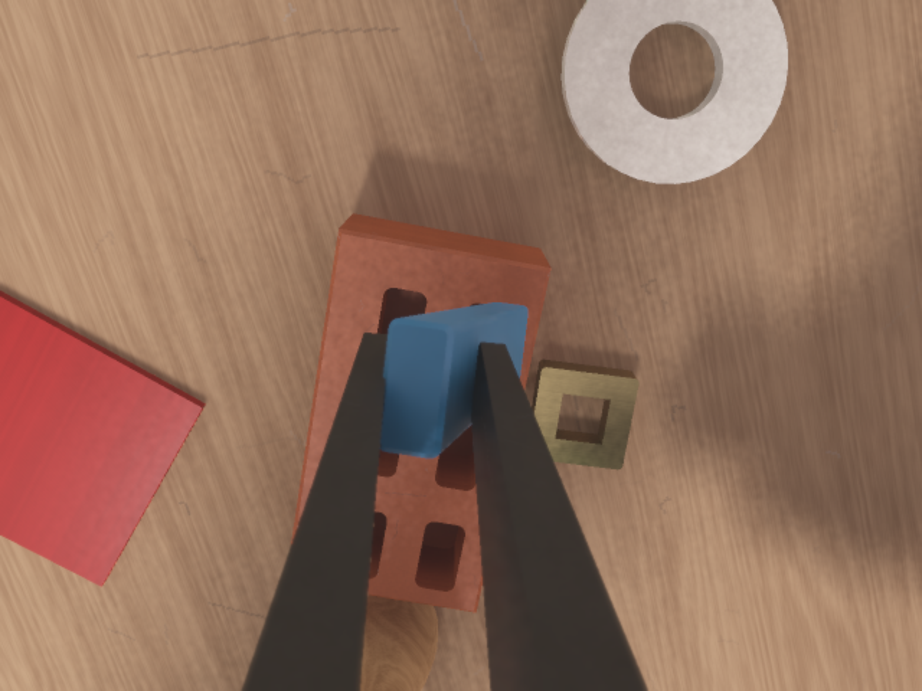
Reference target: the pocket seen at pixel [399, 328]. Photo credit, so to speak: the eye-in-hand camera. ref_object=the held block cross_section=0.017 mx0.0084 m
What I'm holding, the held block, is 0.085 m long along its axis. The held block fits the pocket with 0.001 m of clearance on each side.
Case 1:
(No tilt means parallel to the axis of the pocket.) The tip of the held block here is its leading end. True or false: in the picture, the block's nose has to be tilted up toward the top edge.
True
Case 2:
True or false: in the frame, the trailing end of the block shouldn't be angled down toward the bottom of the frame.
False
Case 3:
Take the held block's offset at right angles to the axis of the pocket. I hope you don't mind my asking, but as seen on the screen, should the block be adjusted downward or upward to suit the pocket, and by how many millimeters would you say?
Downward, 0.9 mm
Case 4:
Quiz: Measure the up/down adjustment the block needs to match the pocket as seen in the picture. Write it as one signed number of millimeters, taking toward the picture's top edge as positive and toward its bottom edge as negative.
-0.9 mm
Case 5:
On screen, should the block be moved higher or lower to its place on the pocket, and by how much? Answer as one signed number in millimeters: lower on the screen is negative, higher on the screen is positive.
-0.9 mm
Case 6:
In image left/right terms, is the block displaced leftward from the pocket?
No
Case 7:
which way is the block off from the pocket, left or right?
right
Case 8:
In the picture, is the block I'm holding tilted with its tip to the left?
No
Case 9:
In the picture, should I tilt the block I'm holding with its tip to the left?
Yes
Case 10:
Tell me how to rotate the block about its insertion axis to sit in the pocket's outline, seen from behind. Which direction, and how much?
Clockwise, 5 degrees
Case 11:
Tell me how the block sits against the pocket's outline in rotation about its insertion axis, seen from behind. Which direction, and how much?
Counterclockwise, 5 degrees
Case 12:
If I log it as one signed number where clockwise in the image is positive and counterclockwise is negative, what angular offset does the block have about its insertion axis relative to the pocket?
-5°
